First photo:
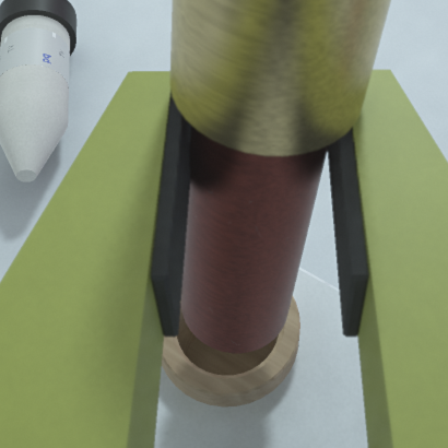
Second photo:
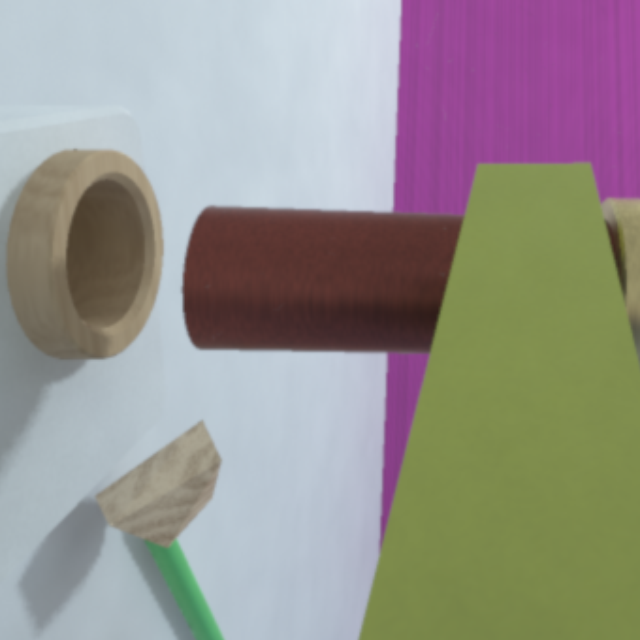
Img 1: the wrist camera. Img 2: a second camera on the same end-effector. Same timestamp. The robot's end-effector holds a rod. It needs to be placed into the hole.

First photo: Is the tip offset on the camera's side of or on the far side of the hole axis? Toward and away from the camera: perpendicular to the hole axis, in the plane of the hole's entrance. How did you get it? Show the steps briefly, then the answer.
The first photo: tip at (235, 301), hole at (227, 321)
The second photo: tip at (208, 277), hole at (115, 253)
Let g be the gap along the axis, d the offset away from the first photo's camera, and s the offset to the right in the first photo
s ≈ 1.6 mm
In the first photo it looks 3.6 mm out along the axis: 0.45 g + 0.89 d - 0.01 s = 3.6
In the second photo it looks 12.3 mm out along the axis: 0.88 g + 0.3 d + 0.37 s = 12.3
Solving: g = 14.4 mm, d = -3.2 mm
Answer: Camera's side
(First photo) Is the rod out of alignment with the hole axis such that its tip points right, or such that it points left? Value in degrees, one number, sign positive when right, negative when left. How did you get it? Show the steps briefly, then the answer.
Tip at (235, 301)
50 mm back along its center line: (260, 130)
If it were straight, that would be at (232, 138)
The difference has a component of 27.8 px right
At about 6.51 px/mm, that's 27.8 / 6.51 = 4.3 mm
Its tail end leans asin(4.3 / 50) = 5° that way, so its tip points left
Answer: -5
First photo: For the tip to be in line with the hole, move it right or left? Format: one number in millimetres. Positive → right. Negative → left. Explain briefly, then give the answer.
Tip at (235, 301), hole at (227, 321)
Gap along the axis ≈ 14.4 mm
Pushed straight in, it lands at (235, 335)
Its miss has a component of 7.6 px right
Scale that way ≈ 4.69 px/mm
Offset = 7.6 / 4.69 = 1.6 mm
Answer: -1.6
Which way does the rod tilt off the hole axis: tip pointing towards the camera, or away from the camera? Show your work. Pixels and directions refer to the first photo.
If it were straight, the rod would be seen about 28° from end-on
It's seen about 31° from end-on
Its tail end leans 31 - 28 = 3° away from the camera, so its tip points towards the camera
Answer: Towards
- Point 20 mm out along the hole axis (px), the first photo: (226, 272)
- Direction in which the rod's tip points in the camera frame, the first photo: [-0.09, 0.75, 0.66]
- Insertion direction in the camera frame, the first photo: [-0.01, 0.72, 0.69]
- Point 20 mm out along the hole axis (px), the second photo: (248, 253)
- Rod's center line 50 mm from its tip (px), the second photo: (540, 285)
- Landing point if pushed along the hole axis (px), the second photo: (111, 276)
